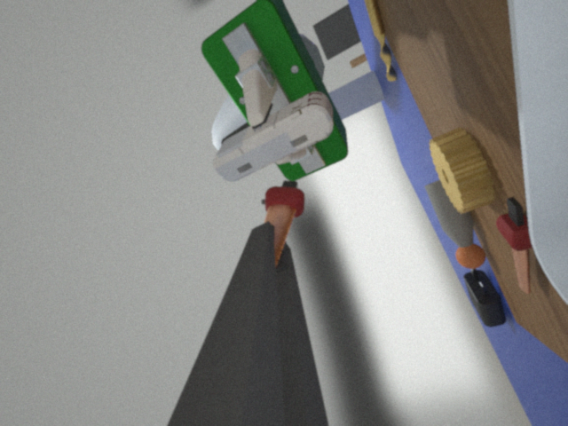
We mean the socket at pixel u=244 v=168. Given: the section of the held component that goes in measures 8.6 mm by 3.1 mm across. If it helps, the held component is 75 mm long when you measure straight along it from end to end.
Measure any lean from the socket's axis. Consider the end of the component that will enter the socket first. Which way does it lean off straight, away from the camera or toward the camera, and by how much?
Away from the camera, 4°

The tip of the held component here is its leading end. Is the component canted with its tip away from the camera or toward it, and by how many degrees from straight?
Tip away from the camera, 4°

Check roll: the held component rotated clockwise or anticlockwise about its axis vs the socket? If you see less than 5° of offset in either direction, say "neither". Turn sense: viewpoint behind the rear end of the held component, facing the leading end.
clockwise

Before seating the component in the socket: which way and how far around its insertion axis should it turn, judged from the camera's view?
counterclockwise 31°

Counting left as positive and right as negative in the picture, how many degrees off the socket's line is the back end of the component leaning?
5°

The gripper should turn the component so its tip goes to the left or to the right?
So the tip goes to the left.

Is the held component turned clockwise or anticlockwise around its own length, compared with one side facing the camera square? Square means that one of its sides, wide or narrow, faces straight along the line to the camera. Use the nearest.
anticlockwise

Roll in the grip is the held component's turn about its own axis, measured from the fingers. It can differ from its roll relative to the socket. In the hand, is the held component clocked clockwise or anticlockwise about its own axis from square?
clockwise

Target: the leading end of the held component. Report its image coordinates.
(291, 182)

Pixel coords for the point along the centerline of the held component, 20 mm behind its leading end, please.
(285, 200)

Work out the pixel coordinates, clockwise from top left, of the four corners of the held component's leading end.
(285, 180), (297, 181), (296, 185), (285, 184)

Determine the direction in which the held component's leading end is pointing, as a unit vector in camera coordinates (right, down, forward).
[0.17, -0.55, 0.82]

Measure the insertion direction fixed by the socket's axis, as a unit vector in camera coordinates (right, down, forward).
[0.11, -0.63, 0.77]

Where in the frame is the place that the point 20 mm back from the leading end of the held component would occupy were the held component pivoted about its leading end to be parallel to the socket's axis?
(287, 203)

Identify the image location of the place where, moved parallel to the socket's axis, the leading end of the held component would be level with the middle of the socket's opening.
(291, 180)
